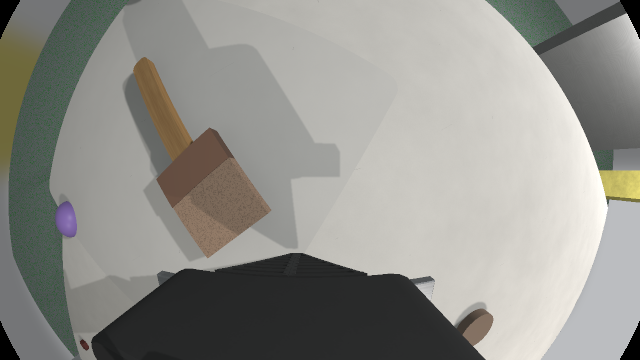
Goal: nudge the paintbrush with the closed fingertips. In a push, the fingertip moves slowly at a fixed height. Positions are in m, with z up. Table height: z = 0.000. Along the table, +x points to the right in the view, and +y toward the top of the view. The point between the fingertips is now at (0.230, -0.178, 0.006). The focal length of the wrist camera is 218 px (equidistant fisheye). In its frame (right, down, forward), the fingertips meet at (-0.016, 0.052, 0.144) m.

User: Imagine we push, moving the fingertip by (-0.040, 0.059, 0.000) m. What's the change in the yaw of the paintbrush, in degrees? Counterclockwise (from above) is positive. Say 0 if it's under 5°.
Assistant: 11

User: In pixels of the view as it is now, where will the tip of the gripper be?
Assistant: (237, 169)

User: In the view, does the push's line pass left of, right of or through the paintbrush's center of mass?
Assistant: Right of it
